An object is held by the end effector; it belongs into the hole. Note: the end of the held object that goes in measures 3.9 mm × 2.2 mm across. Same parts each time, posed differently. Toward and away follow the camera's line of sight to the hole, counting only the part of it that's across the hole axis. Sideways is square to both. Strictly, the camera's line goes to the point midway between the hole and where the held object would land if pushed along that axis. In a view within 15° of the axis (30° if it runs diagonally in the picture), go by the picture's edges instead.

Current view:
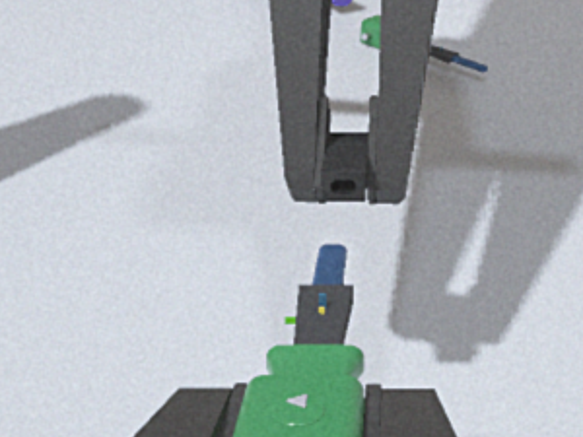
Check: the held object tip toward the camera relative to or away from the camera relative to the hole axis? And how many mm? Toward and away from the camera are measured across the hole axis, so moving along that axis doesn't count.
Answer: 0 mm

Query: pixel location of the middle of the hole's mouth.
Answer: (343,187)

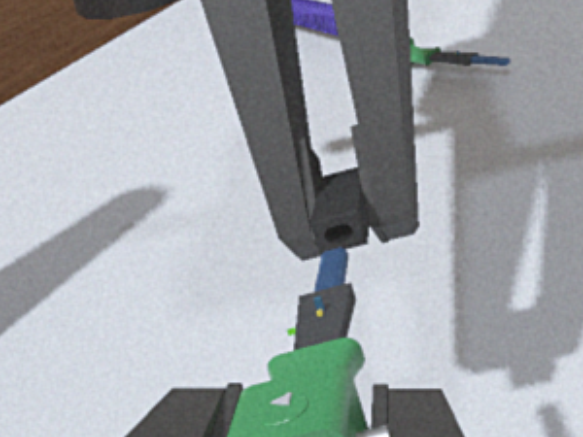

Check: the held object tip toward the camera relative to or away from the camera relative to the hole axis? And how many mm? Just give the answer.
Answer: 0 mm

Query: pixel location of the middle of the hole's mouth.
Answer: (338,233)

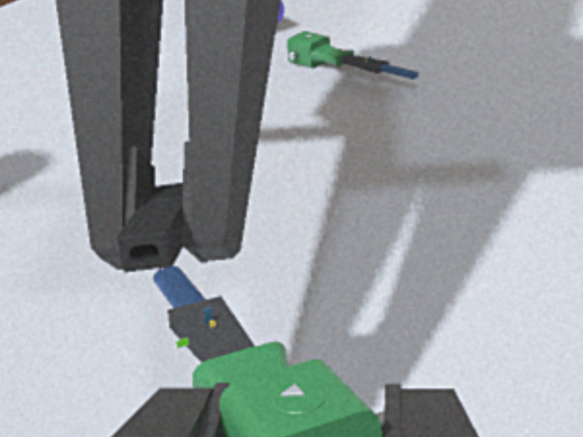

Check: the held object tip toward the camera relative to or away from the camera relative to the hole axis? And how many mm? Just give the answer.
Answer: toward, 4 mm

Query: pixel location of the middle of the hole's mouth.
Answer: (144,253)

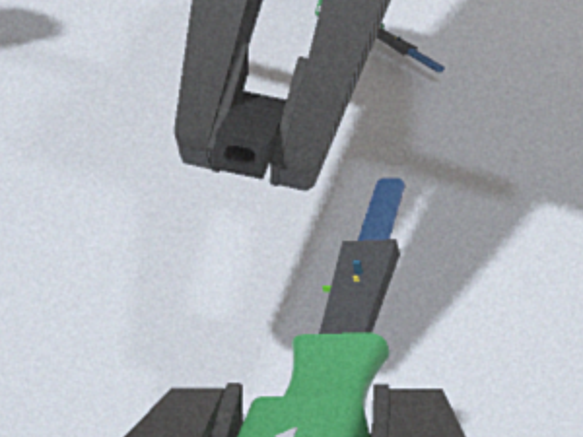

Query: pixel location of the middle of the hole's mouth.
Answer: (239,155)

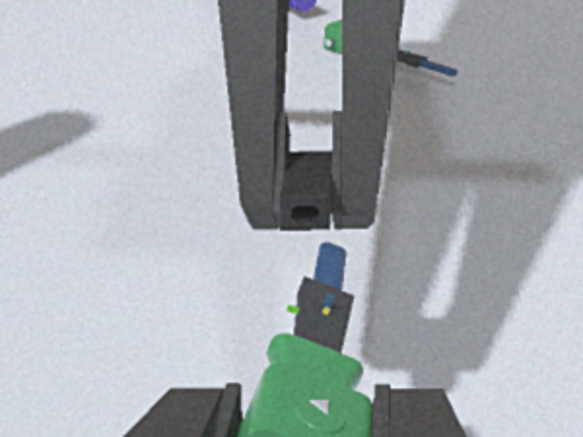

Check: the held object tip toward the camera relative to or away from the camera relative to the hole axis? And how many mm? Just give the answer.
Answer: away, 1 mm

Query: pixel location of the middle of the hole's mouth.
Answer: (305,213)

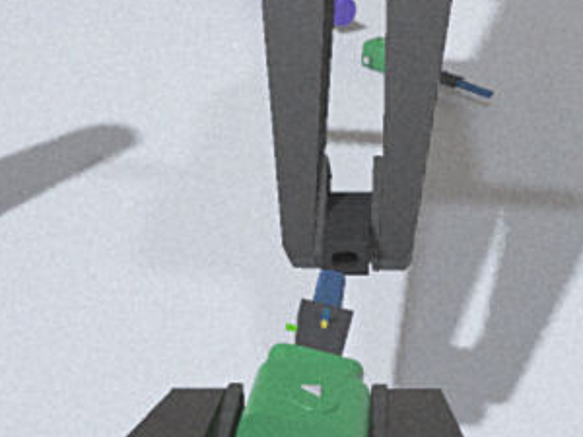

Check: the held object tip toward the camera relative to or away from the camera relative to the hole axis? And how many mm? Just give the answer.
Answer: toward, 3 mm

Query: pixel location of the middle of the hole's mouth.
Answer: (345,259)

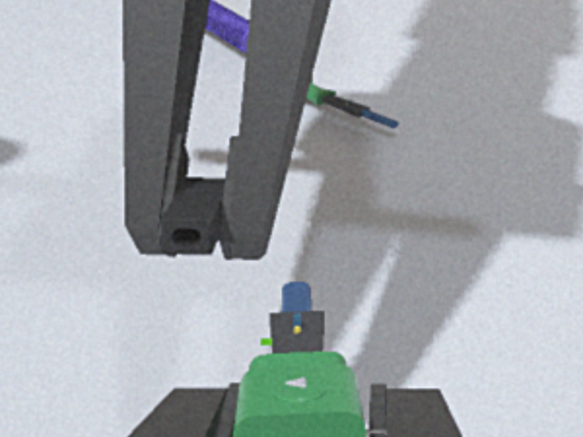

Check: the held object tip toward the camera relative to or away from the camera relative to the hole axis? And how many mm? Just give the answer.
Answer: 0 mm

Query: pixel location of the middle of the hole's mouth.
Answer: (186,237)

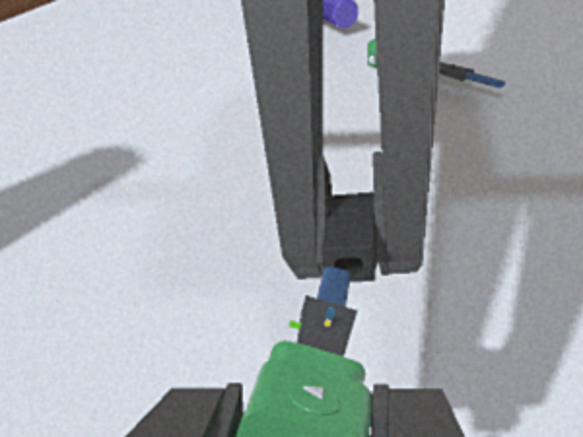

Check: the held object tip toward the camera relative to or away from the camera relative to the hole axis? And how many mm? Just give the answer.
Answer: 0 mm

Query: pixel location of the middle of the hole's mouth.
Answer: (348,265)
